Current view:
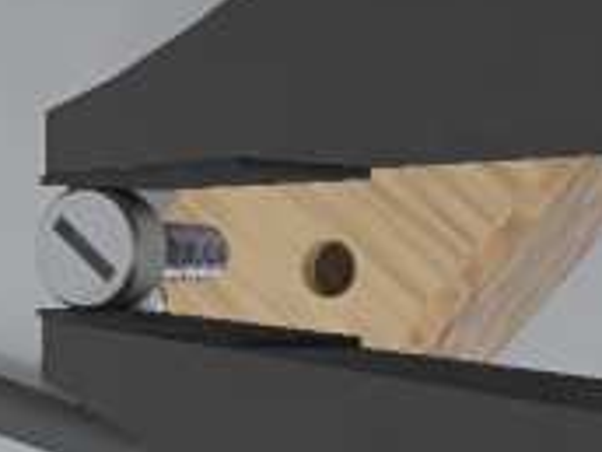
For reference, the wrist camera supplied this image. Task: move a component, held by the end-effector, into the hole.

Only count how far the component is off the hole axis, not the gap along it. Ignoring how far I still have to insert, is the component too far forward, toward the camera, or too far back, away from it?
It's too far back.
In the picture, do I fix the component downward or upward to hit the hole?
Fix it downward in the picture.
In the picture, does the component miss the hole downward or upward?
It misses upward in the picture.
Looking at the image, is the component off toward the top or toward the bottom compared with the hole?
It's off toward the top of the image.
